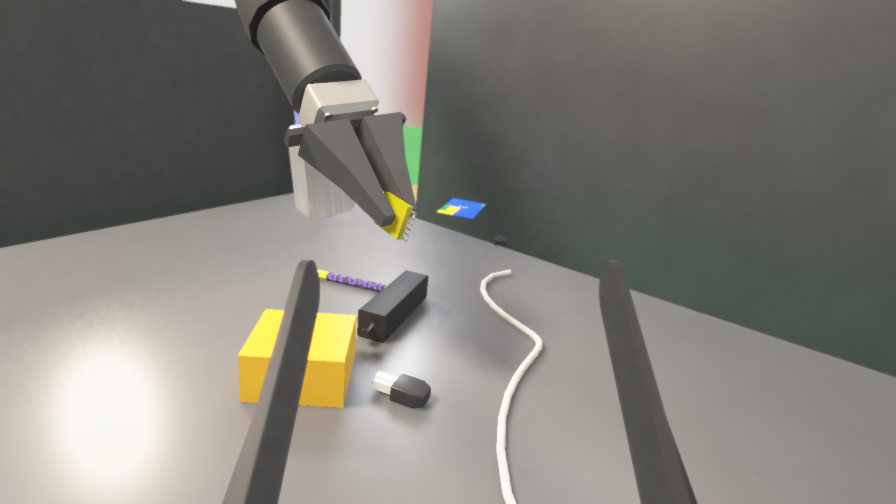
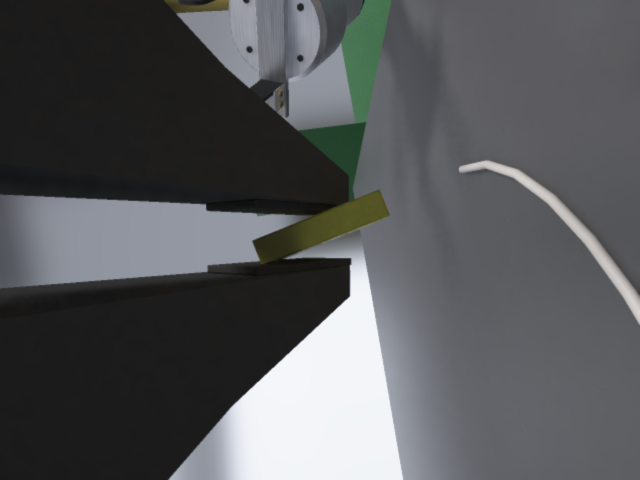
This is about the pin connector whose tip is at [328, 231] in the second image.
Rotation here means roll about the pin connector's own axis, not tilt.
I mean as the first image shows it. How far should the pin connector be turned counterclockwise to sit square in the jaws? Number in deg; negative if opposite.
21

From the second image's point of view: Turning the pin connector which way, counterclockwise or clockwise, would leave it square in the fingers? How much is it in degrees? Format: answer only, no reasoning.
21° clockwise
